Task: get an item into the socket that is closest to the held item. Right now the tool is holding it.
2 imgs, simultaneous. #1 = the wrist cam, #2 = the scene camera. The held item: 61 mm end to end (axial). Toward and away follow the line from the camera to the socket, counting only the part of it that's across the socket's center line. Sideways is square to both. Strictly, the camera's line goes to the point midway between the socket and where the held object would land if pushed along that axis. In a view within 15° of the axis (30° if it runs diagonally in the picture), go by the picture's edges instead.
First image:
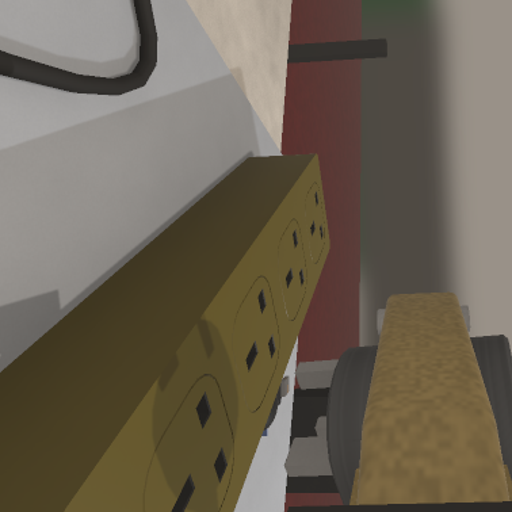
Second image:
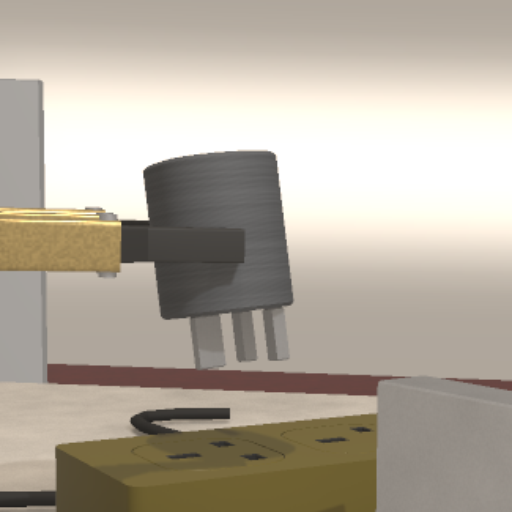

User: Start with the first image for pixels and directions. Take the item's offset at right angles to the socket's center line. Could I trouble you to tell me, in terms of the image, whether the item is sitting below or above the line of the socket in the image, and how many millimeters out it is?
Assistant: Above, 8.9 mm

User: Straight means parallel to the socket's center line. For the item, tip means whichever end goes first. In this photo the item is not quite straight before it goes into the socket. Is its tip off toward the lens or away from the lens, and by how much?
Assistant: Away from the lens, 9°

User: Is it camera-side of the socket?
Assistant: No.

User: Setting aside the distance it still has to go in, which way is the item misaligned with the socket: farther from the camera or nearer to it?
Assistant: Farther

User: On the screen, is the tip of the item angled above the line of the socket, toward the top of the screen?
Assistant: No

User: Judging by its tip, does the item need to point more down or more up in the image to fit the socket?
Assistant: up

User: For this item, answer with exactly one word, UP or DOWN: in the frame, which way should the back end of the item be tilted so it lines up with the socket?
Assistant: DOWN
